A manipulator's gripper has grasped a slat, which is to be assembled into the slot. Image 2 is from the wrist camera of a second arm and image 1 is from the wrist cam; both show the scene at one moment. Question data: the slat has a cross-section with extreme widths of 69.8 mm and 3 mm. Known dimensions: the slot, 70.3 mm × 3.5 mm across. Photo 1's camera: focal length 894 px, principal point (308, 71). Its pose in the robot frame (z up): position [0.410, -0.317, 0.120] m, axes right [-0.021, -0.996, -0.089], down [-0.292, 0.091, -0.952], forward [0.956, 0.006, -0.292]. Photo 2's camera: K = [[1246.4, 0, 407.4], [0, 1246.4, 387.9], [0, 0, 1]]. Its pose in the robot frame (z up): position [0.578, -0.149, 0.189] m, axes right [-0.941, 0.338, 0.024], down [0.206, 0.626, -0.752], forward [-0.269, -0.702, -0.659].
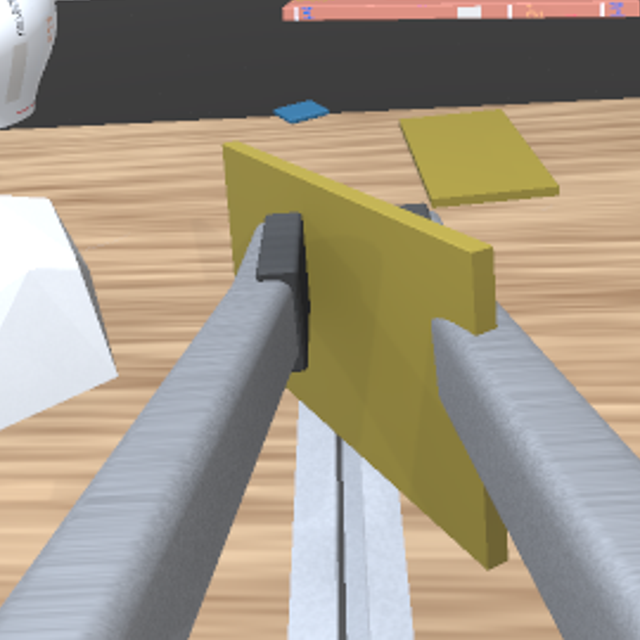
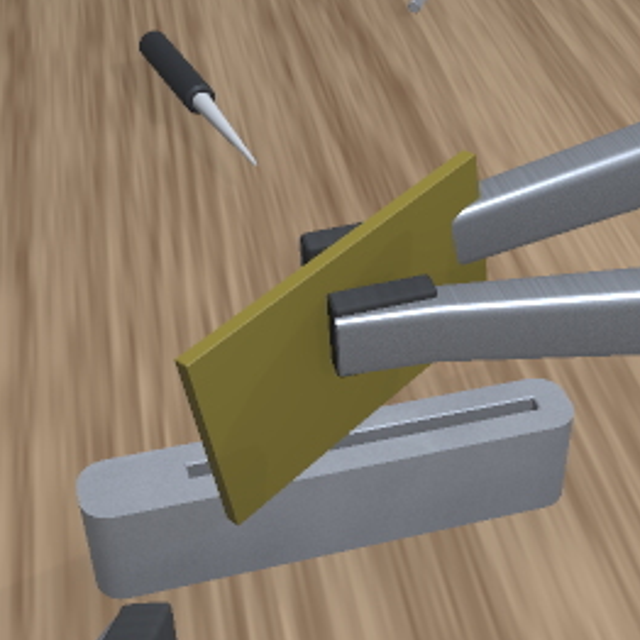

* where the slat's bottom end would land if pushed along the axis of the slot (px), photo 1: (348, 467)
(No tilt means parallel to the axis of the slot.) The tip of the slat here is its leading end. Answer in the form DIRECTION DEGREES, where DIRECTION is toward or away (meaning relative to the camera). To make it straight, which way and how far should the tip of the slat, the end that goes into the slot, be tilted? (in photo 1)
away 8.4
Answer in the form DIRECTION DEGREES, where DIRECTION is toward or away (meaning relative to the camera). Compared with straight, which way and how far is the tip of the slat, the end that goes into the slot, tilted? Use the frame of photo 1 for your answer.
toward 8.4
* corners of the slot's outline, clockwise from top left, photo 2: (186, 464), (533, 396), (539, 408), (189, 477)
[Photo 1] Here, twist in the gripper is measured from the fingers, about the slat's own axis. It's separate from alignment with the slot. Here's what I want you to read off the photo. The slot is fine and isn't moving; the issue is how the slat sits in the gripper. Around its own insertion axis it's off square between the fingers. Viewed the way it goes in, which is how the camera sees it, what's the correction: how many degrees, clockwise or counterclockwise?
30.1 degrees clockwise
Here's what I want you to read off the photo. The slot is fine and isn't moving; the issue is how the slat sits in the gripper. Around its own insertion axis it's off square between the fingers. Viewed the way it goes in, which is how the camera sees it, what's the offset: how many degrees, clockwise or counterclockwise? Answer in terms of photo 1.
30.1 degrees counterclockwise
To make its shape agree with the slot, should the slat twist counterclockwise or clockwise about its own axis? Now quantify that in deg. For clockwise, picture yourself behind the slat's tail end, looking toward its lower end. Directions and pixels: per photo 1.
30.1° clockwise
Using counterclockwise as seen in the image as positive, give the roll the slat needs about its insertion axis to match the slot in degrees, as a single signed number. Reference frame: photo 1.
-30.1
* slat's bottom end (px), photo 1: (344, 431)
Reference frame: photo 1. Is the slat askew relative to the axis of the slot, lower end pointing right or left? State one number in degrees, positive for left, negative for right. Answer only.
0.9
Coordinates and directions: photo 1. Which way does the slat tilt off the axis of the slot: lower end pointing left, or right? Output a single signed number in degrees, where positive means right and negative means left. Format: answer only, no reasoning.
-0.9
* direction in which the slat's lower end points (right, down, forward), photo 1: [0.08, 0.99, 0.15]
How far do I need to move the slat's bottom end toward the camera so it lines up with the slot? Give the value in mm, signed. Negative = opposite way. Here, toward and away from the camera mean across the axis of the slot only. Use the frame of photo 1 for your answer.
0.0
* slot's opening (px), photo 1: (348, 468)
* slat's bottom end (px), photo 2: (368, 410)
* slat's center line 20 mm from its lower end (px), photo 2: (352, 331)
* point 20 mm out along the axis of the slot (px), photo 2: (368, 356)
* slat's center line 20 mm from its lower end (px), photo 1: (335, 304)
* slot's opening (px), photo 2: (368, 435)
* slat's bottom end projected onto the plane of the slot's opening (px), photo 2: (368, 435)
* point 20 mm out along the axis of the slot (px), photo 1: (337, 354)
